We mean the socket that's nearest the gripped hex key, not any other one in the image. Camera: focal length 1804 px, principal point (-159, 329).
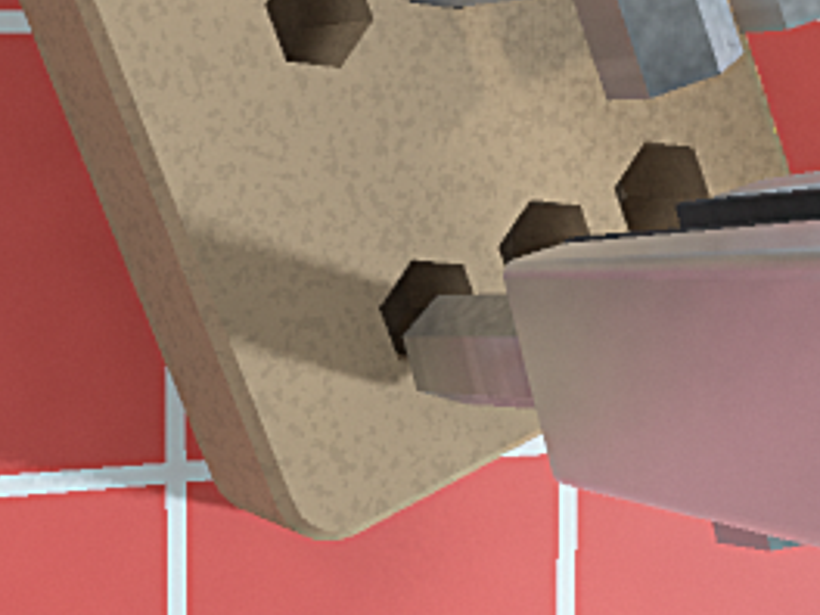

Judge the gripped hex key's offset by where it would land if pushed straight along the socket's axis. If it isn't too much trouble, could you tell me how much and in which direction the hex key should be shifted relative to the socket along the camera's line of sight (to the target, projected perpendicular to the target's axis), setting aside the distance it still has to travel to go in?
1.0 mm toward the camera
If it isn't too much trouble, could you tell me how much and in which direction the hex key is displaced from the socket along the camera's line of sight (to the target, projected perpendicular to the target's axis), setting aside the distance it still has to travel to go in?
1.0 mm away from the camera
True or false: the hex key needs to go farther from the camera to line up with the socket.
False
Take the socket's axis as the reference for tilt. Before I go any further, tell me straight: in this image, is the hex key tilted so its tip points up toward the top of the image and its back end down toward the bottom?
No
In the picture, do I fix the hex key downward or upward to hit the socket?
Fix it upward in the picture.
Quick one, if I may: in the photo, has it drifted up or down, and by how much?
Down, 2.9 mm
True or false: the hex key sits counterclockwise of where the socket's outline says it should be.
False.
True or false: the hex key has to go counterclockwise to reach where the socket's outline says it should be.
True.
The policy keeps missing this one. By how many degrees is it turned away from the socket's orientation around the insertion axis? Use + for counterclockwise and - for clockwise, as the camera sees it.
-9°
